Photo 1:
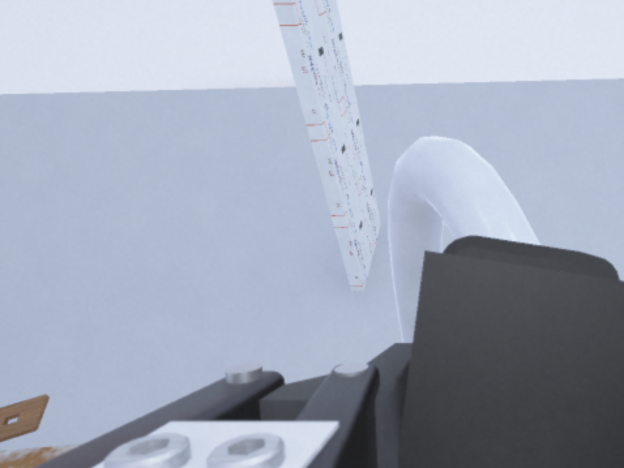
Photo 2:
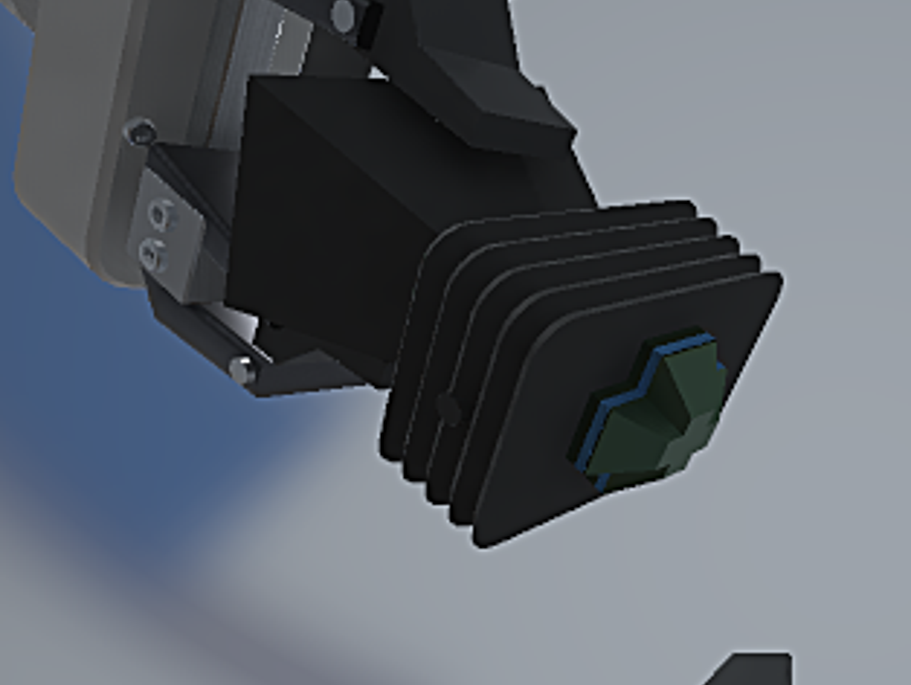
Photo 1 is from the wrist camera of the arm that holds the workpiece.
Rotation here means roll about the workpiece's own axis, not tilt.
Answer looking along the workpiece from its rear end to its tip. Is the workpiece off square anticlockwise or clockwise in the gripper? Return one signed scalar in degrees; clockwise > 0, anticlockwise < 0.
9
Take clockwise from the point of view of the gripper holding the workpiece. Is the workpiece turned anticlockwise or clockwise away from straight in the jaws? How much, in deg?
Clockwise, 9°
